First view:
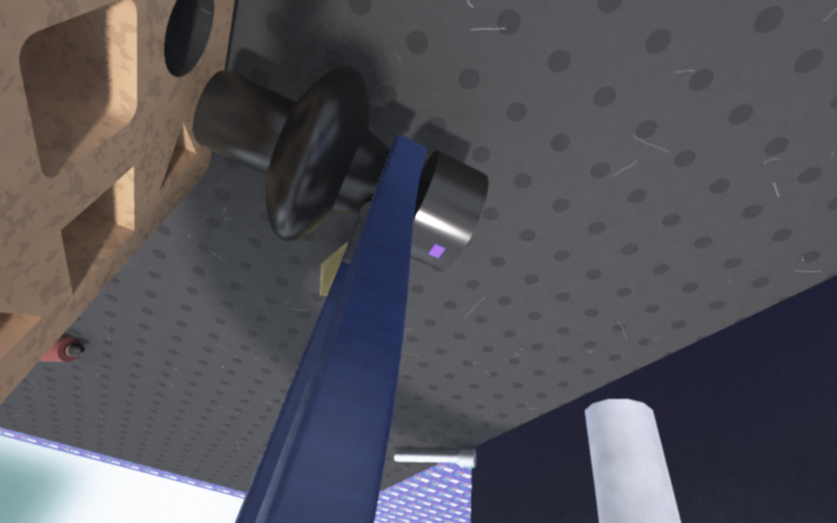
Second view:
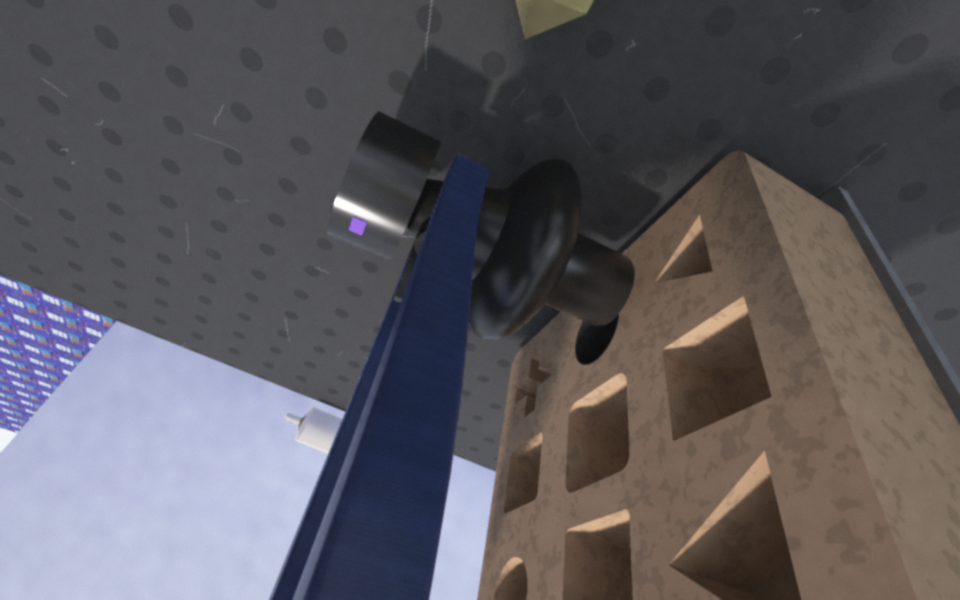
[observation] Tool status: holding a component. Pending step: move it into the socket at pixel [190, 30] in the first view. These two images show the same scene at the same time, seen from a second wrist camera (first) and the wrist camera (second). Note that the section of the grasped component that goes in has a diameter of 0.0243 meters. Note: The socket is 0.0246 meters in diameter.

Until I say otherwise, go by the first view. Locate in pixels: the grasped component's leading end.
[212, 107]
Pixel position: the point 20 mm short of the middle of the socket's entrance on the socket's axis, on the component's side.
[265, 68]
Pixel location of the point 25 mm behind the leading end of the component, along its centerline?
[293, 144]
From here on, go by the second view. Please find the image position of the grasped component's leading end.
[611, 291]
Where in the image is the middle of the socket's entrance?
[595, 330]
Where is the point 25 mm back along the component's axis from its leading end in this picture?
[543, 260]
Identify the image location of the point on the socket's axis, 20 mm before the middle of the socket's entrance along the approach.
[547, 308]
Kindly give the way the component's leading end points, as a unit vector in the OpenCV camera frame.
[0.90, 0.38, 0.23]
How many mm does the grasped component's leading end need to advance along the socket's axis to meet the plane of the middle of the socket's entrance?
8.1 mm
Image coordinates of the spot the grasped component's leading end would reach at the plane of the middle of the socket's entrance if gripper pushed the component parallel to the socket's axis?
[632, 301]
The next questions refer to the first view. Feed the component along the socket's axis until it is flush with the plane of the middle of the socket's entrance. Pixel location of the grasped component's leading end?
[185, 94]
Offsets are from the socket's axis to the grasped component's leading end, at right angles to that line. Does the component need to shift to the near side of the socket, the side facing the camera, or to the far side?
near
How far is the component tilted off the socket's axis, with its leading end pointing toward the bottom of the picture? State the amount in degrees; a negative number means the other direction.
+1
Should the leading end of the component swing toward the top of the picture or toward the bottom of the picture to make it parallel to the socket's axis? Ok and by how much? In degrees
1 deg up
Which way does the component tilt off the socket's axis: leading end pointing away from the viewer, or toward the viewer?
Away
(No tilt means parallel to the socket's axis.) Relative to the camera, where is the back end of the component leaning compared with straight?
Toward the camera
